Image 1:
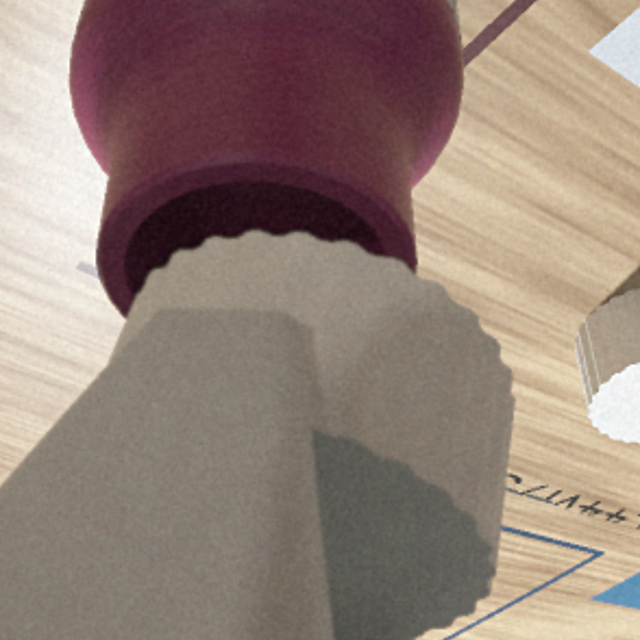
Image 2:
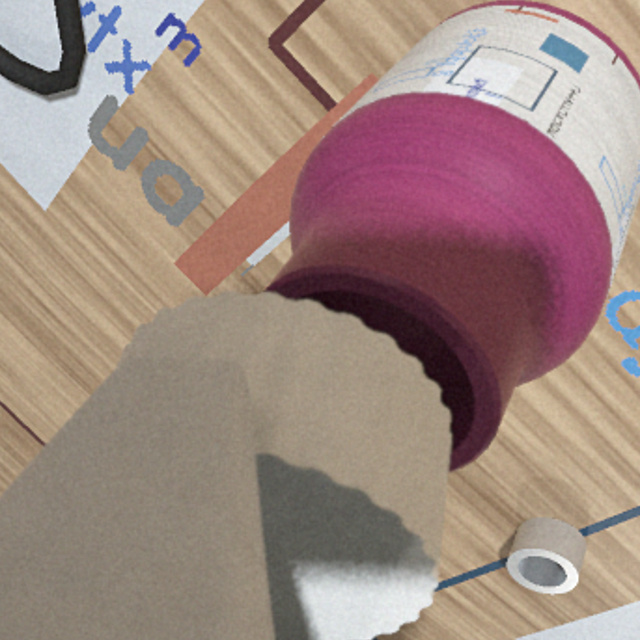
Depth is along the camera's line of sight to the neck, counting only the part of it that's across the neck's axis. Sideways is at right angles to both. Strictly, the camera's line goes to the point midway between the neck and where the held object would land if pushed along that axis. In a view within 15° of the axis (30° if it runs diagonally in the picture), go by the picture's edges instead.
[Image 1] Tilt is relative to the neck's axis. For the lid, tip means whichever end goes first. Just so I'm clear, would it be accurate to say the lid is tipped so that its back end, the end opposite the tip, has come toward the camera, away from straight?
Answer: Yes
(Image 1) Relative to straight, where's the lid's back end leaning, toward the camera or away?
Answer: It's leaning toward the camera.
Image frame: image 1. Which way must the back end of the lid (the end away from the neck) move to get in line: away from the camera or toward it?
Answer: Away from the camera
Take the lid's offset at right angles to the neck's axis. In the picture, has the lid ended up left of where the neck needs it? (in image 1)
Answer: No
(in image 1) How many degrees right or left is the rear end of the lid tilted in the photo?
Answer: 14° left.
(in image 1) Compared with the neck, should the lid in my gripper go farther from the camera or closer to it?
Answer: It should go closer to the camera.
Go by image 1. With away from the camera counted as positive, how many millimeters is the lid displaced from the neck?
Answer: 1.9 mm
